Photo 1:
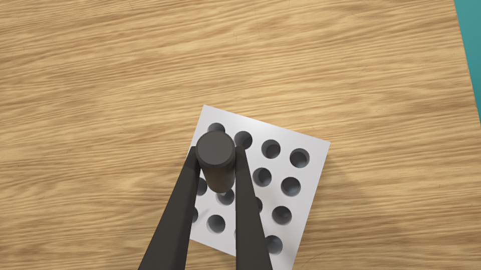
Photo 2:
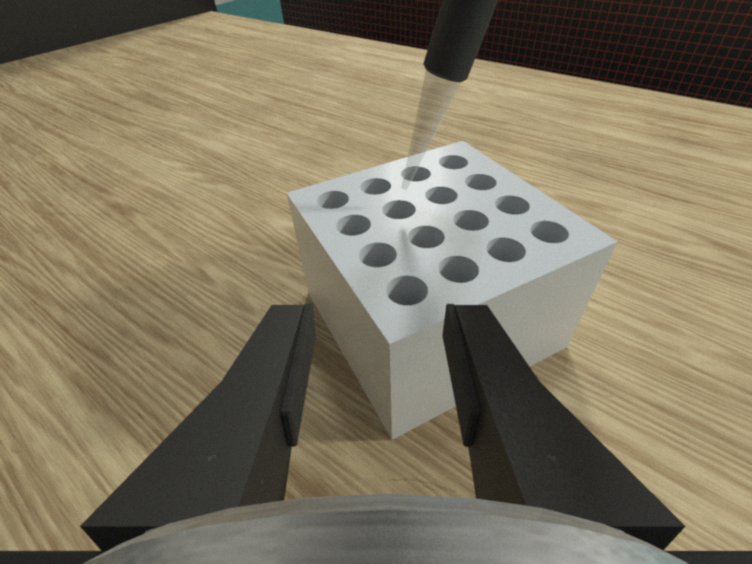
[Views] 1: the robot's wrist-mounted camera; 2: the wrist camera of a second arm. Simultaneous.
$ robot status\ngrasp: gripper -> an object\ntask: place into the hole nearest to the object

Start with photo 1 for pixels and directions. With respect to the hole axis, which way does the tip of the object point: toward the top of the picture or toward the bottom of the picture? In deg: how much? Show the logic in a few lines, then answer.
Tip at [223, 193]
50 mm back along its center line: [219, 174]
If it were straight, that would be at [199, 202]
The difference has a component of 27.7 px toward the top of the picture
At about 2.22 px/mm, that's 27.7 / 2.22 = 12.5 mm
Its tail end leans asin(12.5 / 50) = 14° that way, so its tip points toward the bottom of the picture
Answer: 14° down
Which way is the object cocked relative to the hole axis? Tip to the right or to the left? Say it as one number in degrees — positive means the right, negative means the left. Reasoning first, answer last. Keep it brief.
Tip at [223, 193]
50 mm back along its center line: [219, 174]
If it were straight, that would be at [199, 202]
The difference has a component of 18.5 px to the right
At about 2.13 px/mm, that's 18.5 / 2.13 = 8.7 mm
Its tail end leans asin(8.7 / 50) = 10° that way, so its tip points to the left
Answer: -10
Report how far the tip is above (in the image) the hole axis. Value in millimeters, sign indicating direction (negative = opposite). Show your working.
Tip at [223, 193], hole at [225, 196]
Gap along the axis ≈ 8.2 mm
Pushed straight in, it lands at [225, 192]
Its miss has a component of 3.2 px toward the top of the picture
Scale that way ≈ 1.6 px/mm
Offset = 3.2 / 1.6 = 2.0 mm
Answer: +2.0
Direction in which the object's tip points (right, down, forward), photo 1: [-0.02, 0.36, 0.93]
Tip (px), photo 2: [404, 188]
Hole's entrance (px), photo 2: [399, 209]
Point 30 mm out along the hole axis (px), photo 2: [399, 130]
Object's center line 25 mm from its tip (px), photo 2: [428, 120]
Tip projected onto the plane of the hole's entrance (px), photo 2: [403, 207]
